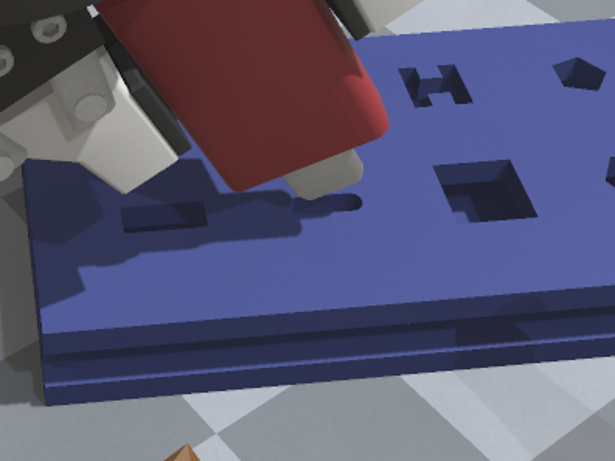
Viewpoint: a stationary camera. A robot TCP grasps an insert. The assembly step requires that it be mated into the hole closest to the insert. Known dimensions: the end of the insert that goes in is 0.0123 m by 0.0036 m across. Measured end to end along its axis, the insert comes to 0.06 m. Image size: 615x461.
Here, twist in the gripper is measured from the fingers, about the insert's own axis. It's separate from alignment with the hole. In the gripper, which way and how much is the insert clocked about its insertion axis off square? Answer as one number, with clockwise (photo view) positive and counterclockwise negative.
15°
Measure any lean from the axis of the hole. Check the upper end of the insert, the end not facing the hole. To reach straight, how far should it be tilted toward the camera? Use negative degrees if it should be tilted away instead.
-14°
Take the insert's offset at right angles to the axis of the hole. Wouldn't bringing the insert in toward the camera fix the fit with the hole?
No
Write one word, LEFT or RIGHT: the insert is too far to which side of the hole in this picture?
RIGHT
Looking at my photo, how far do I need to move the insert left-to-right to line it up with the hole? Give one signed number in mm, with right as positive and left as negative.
-0.7 mm
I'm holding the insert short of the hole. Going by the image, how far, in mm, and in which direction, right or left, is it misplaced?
0.7 mm, right
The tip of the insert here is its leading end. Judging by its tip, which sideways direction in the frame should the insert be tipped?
Left
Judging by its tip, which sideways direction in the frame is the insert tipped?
Right
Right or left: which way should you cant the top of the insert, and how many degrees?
Right, 25 degrees
